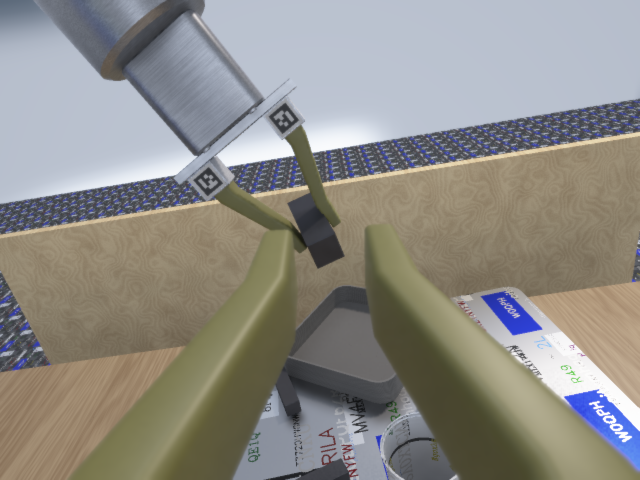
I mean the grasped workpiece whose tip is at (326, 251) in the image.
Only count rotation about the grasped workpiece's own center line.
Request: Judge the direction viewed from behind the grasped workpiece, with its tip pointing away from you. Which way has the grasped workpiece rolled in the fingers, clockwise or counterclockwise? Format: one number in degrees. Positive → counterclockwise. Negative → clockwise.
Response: 16
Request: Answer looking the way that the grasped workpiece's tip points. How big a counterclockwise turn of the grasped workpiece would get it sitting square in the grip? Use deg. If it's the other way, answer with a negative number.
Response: -16
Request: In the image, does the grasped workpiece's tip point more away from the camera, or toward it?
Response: Toward
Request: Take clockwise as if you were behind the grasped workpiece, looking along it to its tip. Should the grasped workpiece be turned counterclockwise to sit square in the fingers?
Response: No
